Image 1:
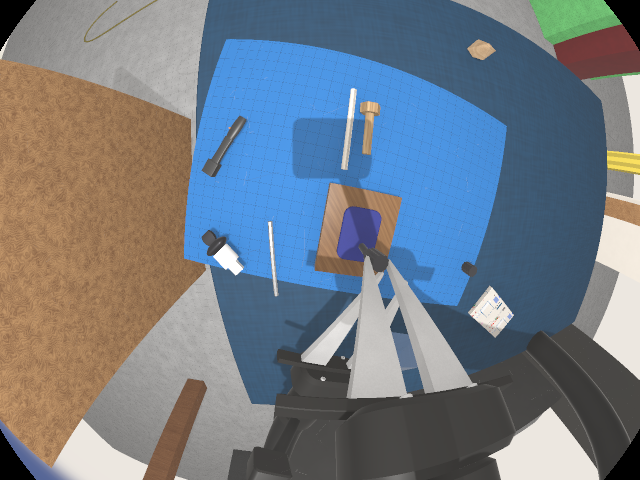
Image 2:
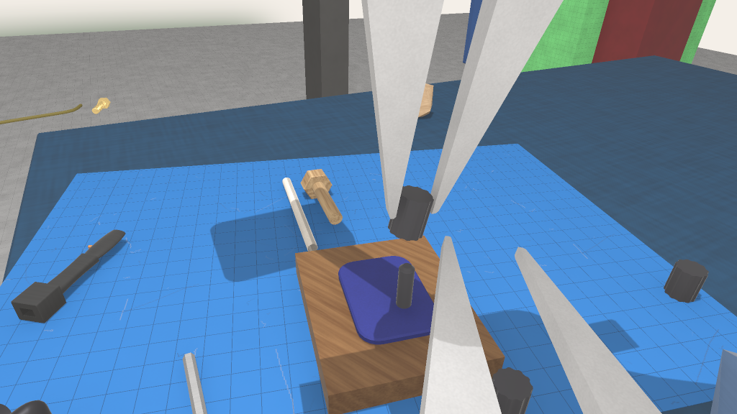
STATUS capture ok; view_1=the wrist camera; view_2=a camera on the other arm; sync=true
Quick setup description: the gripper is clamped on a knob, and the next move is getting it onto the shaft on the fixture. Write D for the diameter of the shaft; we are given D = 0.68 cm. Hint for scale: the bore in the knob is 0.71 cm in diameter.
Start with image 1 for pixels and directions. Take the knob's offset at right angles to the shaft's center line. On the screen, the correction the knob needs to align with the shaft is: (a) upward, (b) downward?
(b) downward

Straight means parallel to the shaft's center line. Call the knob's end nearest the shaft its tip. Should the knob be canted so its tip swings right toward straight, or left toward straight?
Right

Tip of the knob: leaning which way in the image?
Left

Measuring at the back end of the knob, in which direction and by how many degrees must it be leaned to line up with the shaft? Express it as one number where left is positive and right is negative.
+11°
